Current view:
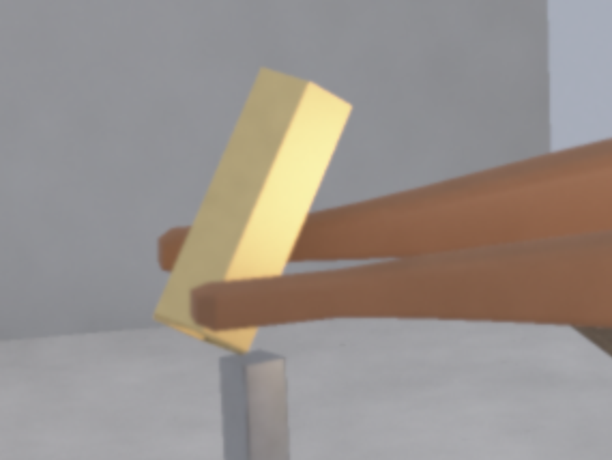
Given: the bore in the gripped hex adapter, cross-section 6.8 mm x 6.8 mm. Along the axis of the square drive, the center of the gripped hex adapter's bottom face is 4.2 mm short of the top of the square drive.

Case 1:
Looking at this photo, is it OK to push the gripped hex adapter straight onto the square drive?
No. Tilt the gripped hex adapter's back end 26 degrees left and 18 degrees toward the camera, pivoting on its lower end. Move the gripped hex adapter 6.5 mm right and 3.8 mm away from the camera. Then push it straight on.
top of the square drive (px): (252, 357)
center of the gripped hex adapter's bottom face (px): (198, 336)
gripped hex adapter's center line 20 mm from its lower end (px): (261, 190)
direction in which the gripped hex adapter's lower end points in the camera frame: [-0.36, 0.91, -0.21]
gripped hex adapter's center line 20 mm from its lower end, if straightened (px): (190, 178)
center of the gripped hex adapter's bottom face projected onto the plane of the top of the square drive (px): (200, 368)
